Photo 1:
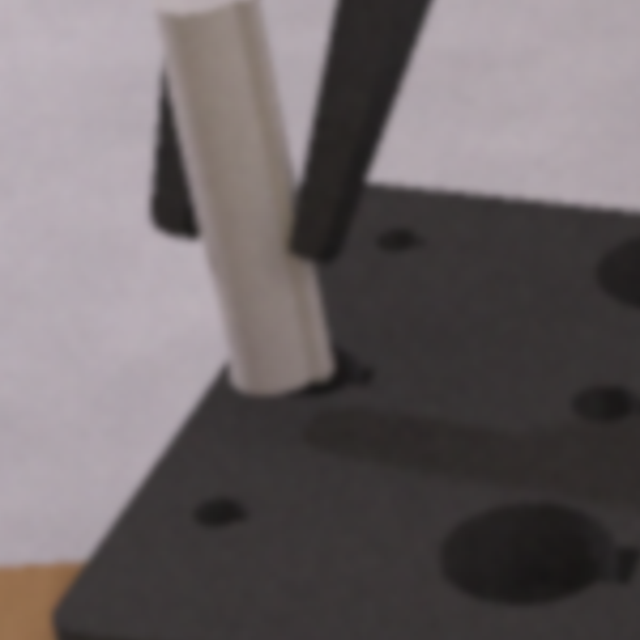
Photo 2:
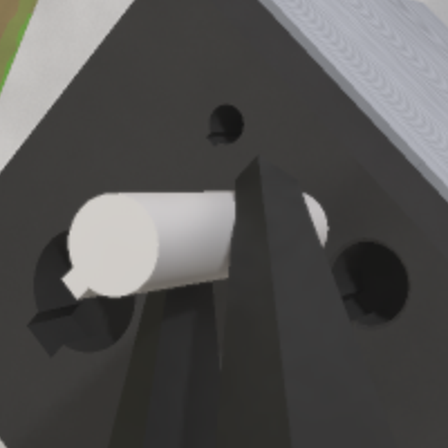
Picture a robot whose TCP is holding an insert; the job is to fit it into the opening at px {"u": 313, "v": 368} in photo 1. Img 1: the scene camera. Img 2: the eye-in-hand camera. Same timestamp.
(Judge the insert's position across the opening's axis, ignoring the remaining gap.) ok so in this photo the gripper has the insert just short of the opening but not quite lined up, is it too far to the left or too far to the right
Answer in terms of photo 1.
too far to the left
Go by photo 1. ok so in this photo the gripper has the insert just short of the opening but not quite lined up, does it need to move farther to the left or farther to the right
farther to the right
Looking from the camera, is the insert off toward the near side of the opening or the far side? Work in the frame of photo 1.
Near side
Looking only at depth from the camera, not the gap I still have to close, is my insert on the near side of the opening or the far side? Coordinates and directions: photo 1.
It's on the near side.
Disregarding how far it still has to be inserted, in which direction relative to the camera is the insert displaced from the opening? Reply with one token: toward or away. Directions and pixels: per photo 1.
toward
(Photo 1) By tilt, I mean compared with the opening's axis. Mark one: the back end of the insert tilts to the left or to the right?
left
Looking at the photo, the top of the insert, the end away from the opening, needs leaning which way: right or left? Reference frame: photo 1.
right
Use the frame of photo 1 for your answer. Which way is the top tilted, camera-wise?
Away from the camera.
